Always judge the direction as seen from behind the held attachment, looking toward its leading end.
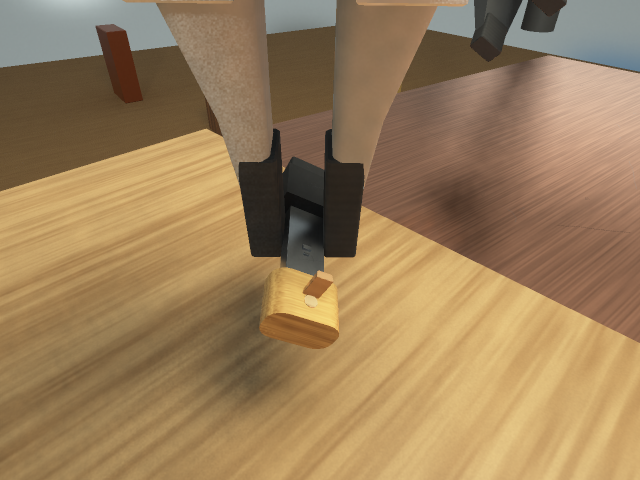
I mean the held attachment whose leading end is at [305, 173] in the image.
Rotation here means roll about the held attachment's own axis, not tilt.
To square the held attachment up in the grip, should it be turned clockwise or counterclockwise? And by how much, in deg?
counterclockwise, 27°

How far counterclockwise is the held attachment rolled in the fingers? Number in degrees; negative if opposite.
-27
